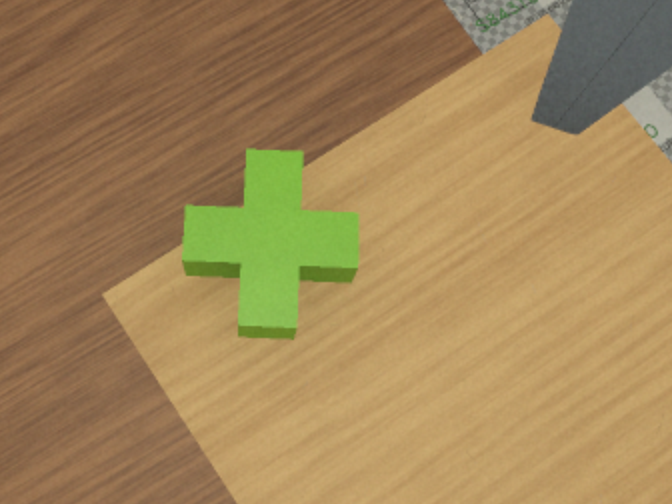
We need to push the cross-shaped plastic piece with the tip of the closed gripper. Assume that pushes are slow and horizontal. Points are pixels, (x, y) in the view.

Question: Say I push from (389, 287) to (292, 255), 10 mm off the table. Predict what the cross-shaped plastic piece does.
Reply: It slides along with almost no turn.
